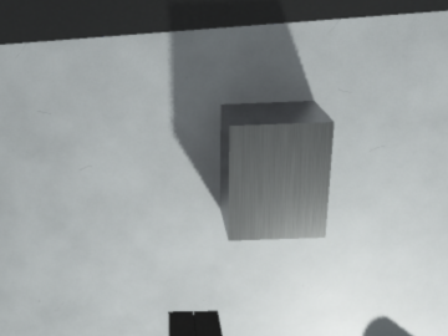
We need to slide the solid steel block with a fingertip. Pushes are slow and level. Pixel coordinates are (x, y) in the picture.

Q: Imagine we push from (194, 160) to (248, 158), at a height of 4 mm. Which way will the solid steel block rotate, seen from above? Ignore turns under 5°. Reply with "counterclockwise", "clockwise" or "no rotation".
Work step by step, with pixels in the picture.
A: In the picture, it goes mostly right.
The center of mass is at (272, 169). Projected to the push's height, it's at (266, 159).
The push's line passes through the center of mass.
Pushing right, through the center of mass, slides it with almost no turn.
Answer: no rotation
